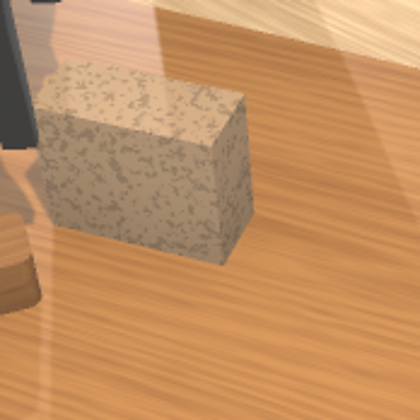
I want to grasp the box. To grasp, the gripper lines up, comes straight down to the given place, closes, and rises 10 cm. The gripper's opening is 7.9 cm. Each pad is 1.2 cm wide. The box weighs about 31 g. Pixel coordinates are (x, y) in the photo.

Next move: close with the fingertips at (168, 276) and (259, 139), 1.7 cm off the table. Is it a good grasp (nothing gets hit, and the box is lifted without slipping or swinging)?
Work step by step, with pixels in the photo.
Way in: clear.
The fingers overlap it by 4.1 cm from their tips.
Width at the pads: 2.9 cm
Once gripped, the pads press on it head-on.
Weight: about 31 g
Center of mass: (145, 161), 2.8 cm horizontally from the middle of where it's gripped
The pads can hold that.
Answer: Yes
